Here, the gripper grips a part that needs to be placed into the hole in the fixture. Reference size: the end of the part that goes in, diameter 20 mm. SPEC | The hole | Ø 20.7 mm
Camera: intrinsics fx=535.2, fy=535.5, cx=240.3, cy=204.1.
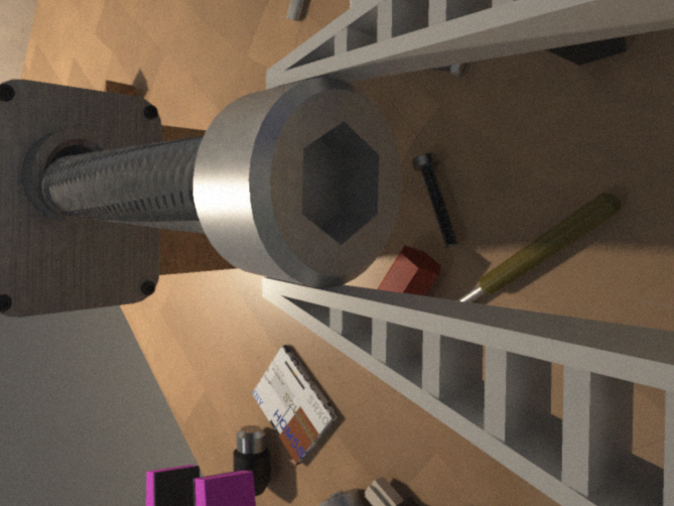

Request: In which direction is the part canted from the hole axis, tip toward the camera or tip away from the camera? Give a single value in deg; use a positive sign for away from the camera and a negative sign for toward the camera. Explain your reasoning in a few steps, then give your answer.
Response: If it were straight, the part would be seen about 22° from end-on
It's seen about 18° from end-on
Its tail end leans 22 - 18 = 4° toward the camera, so its tip points away from the camera
So: 4

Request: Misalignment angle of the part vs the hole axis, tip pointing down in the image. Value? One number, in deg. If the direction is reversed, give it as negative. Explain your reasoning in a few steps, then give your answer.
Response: Tip at (71, 186)
50 mm back along its center line: (135, 185)
If it were straight, that would be at (146, 184)
The difference has a component of 0.9 px down in the image
At about 3.93 px/mm, that's 0.9 / 3.93 = 0.2 mm
Its tail end leans asin(0.2 / 50) = 0° that way
So: 0

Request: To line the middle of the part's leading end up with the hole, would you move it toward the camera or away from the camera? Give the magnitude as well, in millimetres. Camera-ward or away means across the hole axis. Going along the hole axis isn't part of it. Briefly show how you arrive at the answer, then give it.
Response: Tip at (71, 186), hole at (80, 175)
Gap along the axis ≈ 2.5 mm
Pushed straight in, it lands at (68, 186)
Its miss has a component of 13.0 px toward the camera
Scale that way ≈ 2.9 px/mm
Offset = 13.0 / 2.9 = 4.5 mm
So: away, 4.5 mm

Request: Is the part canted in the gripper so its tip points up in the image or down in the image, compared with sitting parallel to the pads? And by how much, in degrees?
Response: up, 1 degree
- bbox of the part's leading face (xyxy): [43, 158, 97, 213]
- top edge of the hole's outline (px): (78, 144)
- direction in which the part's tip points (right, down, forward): [-0.58, -0.02, 0.81]
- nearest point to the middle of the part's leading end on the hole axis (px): (83, 175)
